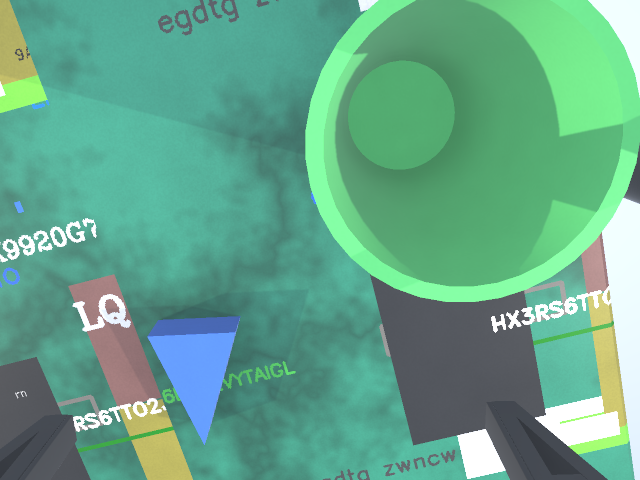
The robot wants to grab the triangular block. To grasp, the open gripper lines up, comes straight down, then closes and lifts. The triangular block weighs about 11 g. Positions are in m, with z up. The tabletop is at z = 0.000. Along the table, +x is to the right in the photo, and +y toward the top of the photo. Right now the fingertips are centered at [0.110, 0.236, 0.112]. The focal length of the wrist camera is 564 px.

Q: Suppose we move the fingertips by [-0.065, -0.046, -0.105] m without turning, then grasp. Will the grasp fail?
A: No.
